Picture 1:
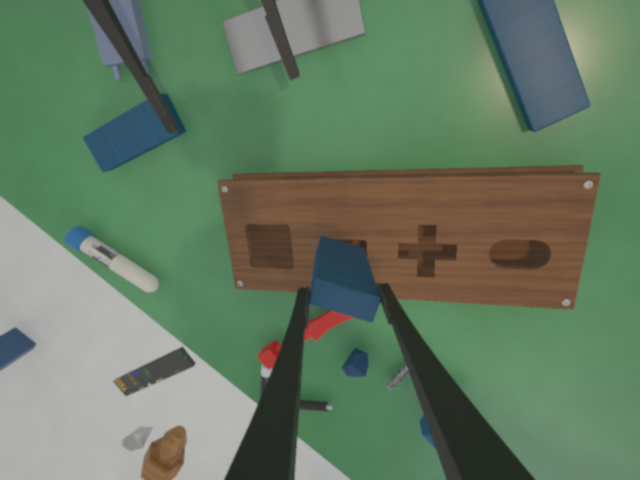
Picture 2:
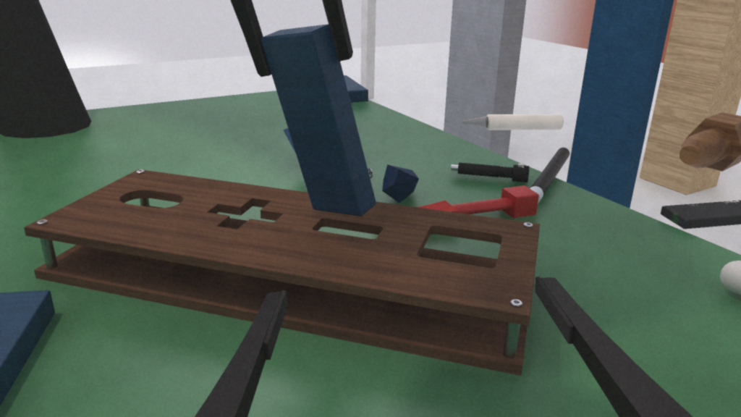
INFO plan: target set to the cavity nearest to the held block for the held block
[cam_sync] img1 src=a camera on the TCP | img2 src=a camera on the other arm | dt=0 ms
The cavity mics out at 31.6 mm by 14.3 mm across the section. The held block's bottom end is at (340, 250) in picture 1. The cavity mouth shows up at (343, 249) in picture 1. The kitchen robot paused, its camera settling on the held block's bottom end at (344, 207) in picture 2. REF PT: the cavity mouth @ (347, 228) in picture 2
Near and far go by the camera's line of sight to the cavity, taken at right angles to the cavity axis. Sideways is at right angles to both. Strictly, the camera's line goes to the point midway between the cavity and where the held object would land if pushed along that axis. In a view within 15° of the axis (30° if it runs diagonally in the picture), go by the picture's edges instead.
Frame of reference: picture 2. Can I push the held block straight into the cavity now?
No. Swing the held block's rear end 14 degrees to the right and 2 degrees away from the viewer, pivoting on its tip. Twist it 20 degrees anticlockwise, as seen from its rear end. Move the held block 2 mm to the right and 4 mm away from the viewer. Then push it straight in.
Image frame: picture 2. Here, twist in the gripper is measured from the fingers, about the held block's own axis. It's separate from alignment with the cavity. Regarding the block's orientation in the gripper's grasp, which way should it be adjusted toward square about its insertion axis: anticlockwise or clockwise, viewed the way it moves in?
Anticlockwise
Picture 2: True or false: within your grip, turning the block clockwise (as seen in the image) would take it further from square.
True
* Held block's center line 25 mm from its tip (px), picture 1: (341, 262)
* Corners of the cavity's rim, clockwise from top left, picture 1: (320, 238), (366, 239), (367, 259), (321, 258)
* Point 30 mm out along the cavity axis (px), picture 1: (334, 268)
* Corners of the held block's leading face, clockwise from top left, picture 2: (315, 210), (329, 199), (374, 205), (361, 216)
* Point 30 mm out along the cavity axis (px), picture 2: (348, 168)
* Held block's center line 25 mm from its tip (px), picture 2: (330, 157)
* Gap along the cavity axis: 12 mm
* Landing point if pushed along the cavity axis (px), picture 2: (344, 231)
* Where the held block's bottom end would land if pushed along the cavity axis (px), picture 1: (343, 243)
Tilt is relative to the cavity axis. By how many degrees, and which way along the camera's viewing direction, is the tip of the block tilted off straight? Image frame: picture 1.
12° away from the camera
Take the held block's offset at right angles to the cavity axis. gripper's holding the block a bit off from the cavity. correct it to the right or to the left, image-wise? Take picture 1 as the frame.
to the right
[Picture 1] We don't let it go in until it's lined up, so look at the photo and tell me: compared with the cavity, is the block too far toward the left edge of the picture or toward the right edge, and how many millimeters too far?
Toward the left edge, 2 mm
